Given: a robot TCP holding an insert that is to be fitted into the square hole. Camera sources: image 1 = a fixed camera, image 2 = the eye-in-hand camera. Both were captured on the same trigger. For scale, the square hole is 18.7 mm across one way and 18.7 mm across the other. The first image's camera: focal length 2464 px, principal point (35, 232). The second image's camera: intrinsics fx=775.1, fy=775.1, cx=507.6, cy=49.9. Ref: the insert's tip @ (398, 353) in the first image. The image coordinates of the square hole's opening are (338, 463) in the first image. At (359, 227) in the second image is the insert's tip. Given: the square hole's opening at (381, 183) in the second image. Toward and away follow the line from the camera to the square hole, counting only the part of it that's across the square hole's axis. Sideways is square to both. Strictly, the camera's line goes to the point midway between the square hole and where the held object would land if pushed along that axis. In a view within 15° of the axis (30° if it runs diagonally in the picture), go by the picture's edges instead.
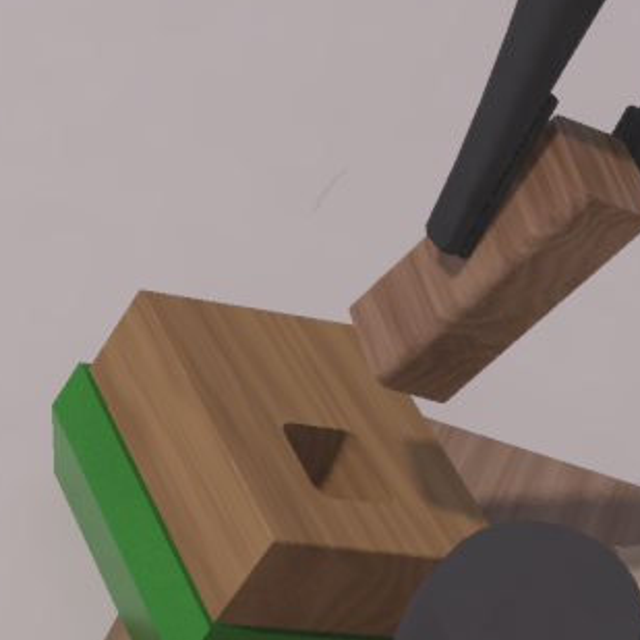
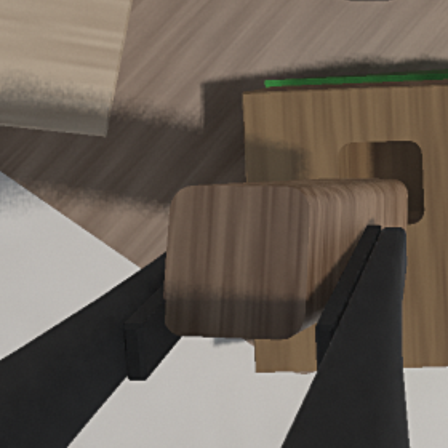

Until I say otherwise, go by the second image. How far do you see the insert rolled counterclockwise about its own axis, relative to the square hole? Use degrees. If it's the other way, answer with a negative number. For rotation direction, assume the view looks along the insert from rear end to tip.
-2

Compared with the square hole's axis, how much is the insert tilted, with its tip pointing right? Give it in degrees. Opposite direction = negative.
5

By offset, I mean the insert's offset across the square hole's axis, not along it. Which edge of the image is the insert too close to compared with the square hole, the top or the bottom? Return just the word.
bottom

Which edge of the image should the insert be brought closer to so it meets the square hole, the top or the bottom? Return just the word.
top

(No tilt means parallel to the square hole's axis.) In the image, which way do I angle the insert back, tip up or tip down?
Tip up

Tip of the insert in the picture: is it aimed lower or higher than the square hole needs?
lower

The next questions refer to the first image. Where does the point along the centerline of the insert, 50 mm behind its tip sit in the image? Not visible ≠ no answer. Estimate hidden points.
(595, 176)

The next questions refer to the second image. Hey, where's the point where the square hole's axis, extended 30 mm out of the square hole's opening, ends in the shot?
(351, 215)

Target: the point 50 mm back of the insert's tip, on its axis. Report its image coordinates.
(244, 258)

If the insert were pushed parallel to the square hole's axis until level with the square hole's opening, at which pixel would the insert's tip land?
(381, 200)

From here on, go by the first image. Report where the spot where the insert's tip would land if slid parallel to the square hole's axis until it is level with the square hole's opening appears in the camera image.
(330, 448)

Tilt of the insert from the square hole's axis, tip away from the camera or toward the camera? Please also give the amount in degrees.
away, 3°

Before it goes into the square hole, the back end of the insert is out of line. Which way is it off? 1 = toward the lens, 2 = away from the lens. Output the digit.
1
